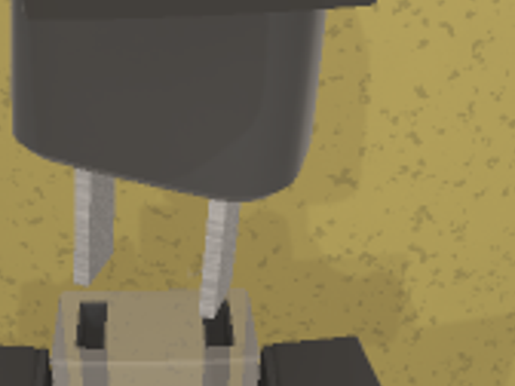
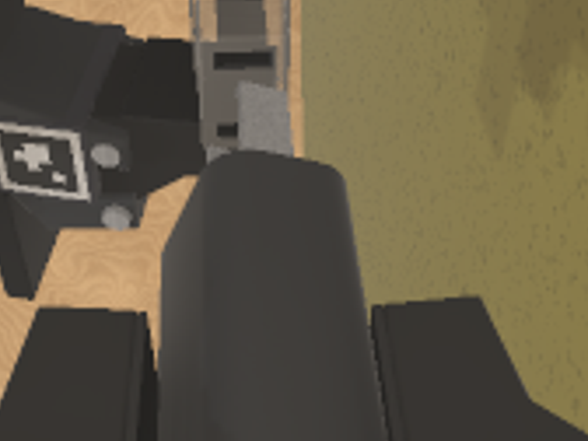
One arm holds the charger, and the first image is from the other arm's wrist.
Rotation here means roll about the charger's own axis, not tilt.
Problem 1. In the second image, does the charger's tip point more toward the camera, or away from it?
away

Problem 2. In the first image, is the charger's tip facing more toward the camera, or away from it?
away

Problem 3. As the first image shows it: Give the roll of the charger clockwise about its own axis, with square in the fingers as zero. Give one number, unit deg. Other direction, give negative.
21
